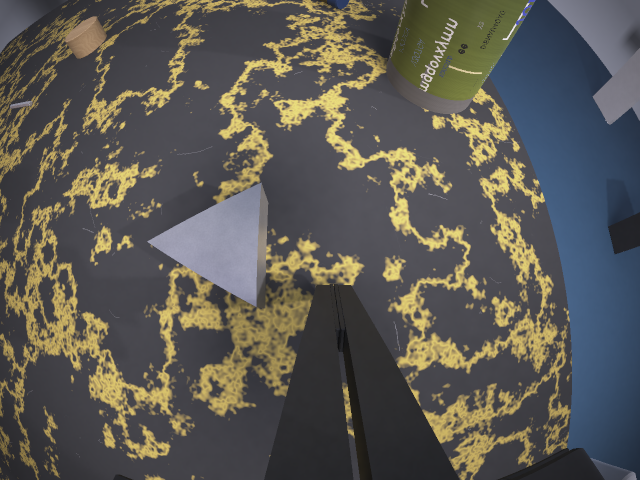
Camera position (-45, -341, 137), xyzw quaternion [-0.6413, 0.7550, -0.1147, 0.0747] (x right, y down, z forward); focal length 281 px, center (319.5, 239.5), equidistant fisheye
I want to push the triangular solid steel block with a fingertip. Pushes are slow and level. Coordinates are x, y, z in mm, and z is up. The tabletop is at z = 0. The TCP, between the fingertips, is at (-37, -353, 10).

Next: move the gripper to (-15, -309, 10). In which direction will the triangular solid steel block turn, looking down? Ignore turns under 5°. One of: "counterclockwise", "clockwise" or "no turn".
clockwise

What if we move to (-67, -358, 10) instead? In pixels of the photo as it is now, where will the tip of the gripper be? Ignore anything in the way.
(355, 355)

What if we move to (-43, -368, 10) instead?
(367, 300)
